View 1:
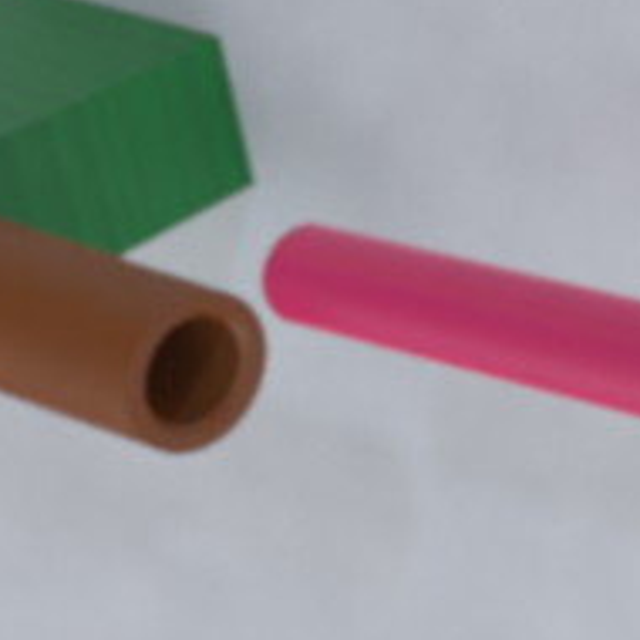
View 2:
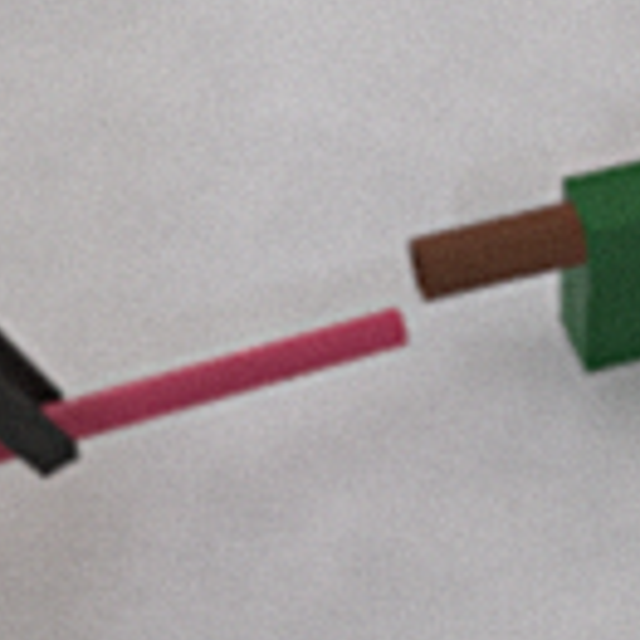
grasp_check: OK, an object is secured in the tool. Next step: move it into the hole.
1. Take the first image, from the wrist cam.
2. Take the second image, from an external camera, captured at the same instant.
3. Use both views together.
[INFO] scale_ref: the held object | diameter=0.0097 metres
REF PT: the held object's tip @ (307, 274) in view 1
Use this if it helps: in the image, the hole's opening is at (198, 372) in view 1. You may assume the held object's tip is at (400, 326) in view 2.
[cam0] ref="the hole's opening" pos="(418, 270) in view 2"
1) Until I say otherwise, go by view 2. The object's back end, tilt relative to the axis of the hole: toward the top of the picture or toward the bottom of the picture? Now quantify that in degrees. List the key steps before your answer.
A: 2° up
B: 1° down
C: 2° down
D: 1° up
Tip at (400, 326)
50 mm back along its center line: (198, 384)
If it were straight, that would be at (191, 377)
The difference has a component of 7.9 px toward the bottom of the picture
At about 4.39 px/mm, that's 7.9 / 4.39 = 1.8 mm
Its back end leans asin(1.8 / 50) = 2° that way, so its tip points toward the top of the picture
Answer: C
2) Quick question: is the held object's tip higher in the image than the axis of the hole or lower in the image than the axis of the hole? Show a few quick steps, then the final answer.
Tip at (400, 326), hole at (418, 270)
Gap along the axis ≈ 7.1 mm
Pushed straight in, it lands at (429, 319)
Its miss has a component of 50.1 px toward the bottom of the picture
Scale that way ≈ 4.28 px/mm
Offset = 50.1 / 4.28 = 11.7 mm
Answer: lower
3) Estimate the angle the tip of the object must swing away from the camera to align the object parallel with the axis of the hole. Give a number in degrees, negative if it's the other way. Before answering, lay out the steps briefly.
If it were straight, the object would be seen about 80° from end-on
It's seen about 72° from end-on
Its back end leans 80 - 72 = 8° nearer to the camera, so its tip points further from the camera
Answer: -8
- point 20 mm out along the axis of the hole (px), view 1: (362, 428)
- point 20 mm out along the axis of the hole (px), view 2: (335, 290)
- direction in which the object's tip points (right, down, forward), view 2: [0.91, -0.24, 0.33]
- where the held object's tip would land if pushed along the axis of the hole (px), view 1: (250, 256)
